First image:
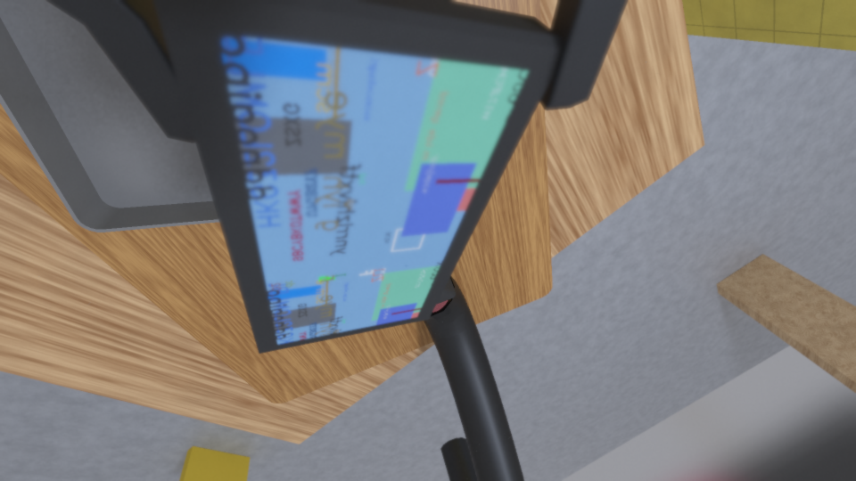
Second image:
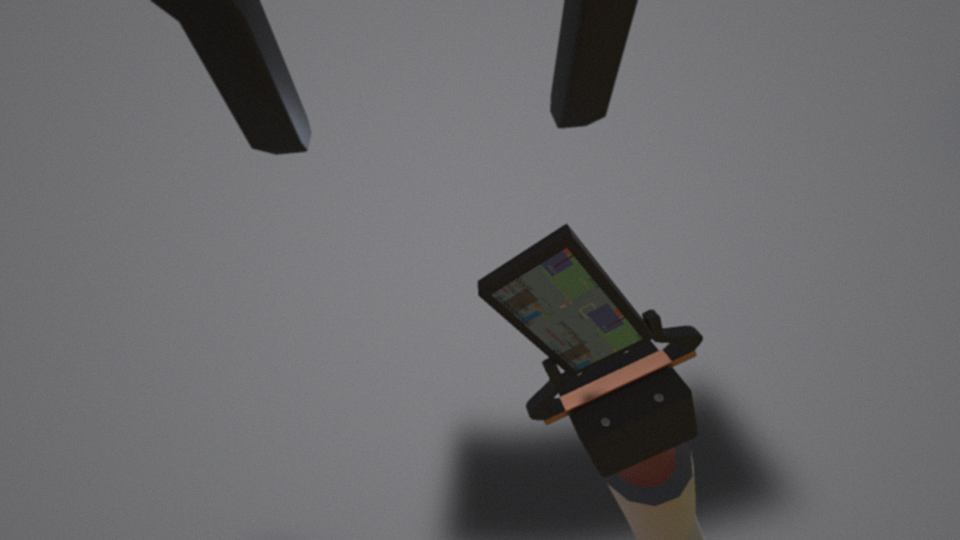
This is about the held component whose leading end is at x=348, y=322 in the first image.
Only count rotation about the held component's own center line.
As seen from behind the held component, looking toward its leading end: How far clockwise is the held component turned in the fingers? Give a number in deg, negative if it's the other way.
-11
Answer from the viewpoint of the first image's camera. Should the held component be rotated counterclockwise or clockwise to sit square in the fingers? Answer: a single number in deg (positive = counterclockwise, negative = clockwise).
-11
